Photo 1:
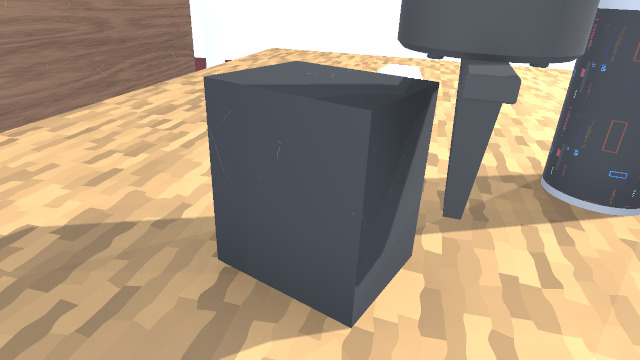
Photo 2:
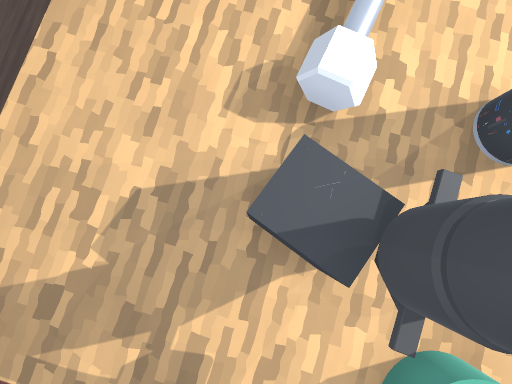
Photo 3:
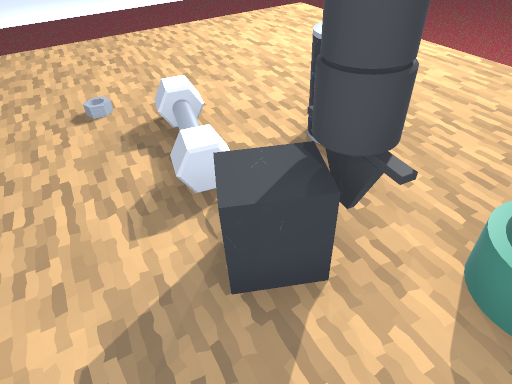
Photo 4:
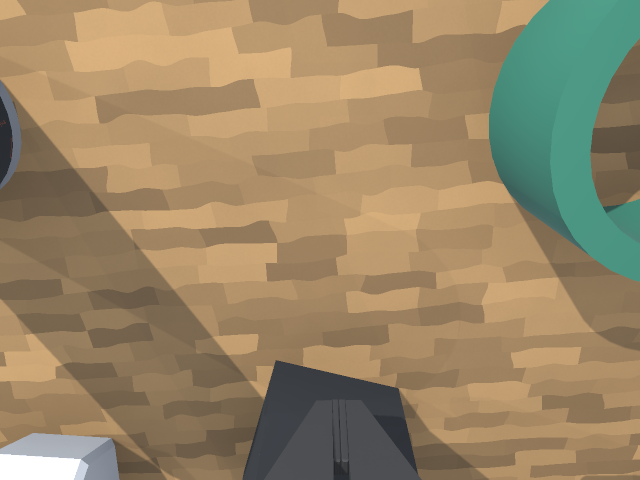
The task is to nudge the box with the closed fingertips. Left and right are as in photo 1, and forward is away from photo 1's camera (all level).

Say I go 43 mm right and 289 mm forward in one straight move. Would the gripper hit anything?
Yes.
